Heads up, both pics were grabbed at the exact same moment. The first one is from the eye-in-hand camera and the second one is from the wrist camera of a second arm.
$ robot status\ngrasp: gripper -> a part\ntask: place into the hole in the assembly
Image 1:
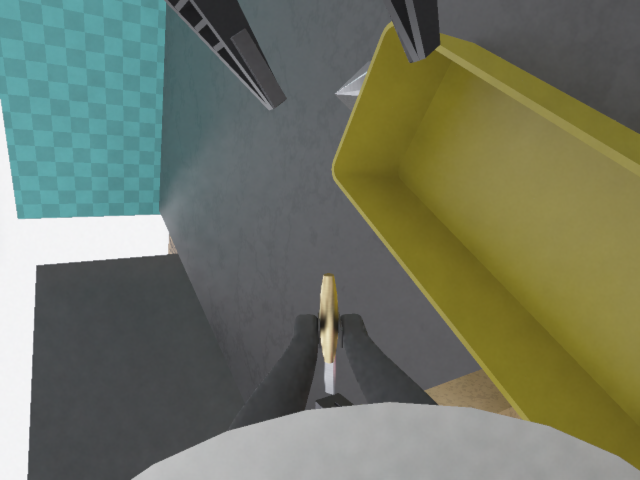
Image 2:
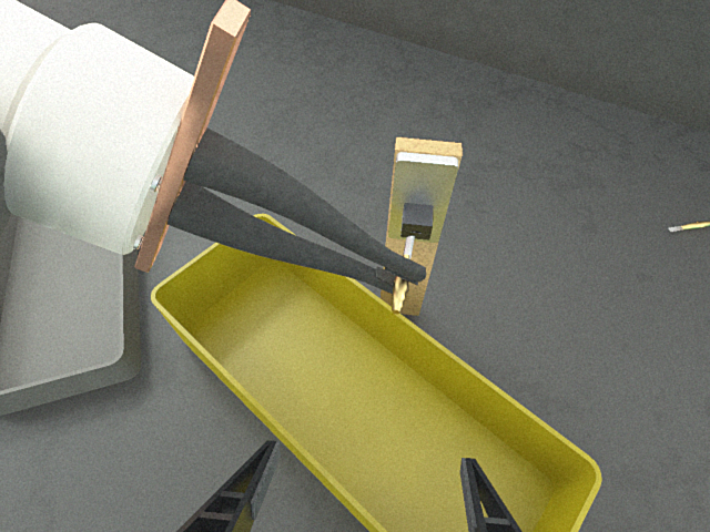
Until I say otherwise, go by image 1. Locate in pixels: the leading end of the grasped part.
(329, 393)
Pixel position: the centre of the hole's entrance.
(338, 405)
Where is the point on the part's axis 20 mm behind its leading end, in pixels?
(329, 339)
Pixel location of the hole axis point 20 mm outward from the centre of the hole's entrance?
(339, 352)
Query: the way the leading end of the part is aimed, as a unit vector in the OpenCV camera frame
[0.01, 0.96, 0.27]
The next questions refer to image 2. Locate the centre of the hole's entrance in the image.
(416, 231)
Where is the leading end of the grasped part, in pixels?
(410, 236)
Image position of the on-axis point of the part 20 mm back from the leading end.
(404, 269)
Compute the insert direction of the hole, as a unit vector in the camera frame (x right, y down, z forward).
[0.12, -0.82, 0.56]
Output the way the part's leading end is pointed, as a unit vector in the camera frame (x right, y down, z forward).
[0.20, -0.76, 0.62]
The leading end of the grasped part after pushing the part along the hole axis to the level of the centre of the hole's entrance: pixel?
(411, 223)
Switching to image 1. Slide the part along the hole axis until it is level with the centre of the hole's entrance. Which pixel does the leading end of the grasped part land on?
(329, 415)
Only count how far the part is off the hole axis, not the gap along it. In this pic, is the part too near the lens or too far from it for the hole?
Too near
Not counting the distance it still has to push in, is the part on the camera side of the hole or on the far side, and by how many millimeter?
On the camera side, 6 mm.
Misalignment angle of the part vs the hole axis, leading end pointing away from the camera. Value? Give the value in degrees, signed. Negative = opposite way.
7
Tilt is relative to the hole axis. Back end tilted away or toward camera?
toward
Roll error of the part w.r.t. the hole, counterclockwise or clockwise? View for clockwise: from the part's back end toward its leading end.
Counterclockwise
